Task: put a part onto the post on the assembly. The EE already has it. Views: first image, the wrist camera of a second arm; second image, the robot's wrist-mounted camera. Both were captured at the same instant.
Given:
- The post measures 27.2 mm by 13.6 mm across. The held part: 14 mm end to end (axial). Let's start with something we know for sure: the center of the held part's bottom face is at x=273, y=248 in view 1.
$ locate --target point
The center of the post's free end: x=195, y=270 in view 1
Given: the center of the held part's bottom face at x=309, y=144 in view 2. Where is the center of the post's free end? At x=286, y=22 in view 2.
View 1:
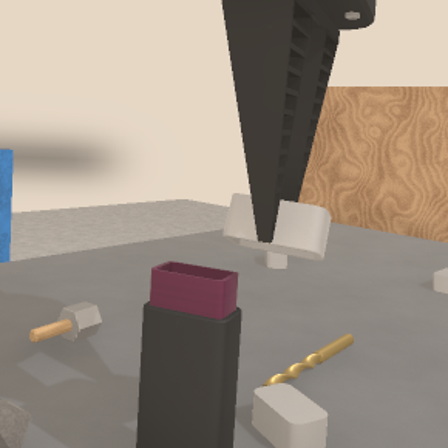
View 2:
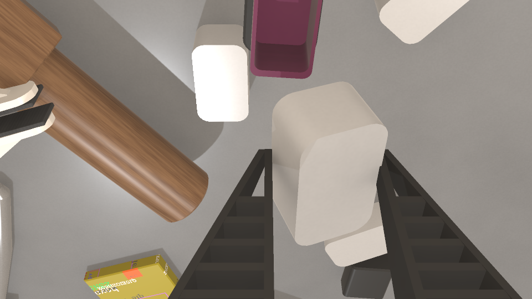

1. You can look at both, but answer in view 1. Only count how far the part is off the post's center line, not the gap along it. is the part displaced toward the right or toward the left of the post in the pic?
toward the right
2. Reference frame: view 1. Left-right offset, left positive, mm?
-25 mm
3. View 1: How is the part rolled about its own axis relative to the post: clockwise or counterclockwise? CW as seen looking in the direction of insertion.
Counterclockwise
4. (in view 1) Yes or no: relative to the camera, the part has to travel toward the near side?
No
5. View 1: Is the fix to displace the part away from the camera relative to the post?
Yes
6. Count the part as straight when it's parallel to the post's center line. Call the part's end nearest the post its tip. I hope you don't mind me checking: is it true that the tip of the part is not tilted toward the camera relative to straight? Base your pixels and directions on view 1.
No
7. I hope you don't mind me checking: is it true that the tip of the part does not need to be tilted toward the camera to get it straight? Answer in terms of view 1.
Yes
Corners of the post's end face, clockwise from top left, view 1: x=148, y=268, x=169, y=260, x=240, y=272, x=223, y=281
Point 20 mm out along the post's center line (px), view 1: x=198, y=211
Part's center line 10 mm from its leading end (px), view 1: x=279, y=219
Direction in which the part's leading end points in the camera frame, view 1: [-0.22, 0.94, -0.26]
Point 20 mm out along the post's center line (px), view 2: x=288, y=76
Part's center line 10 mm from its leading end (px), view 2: x=329, y=175
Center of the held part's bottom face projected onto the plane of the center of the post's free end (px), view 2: x=307, y=117
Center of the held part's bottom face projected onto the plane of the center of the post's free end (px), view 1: x=271, y=277
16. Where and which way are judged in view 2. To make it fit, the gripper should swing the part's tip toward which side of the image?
Right
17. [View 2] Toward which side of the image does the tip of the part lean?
Left
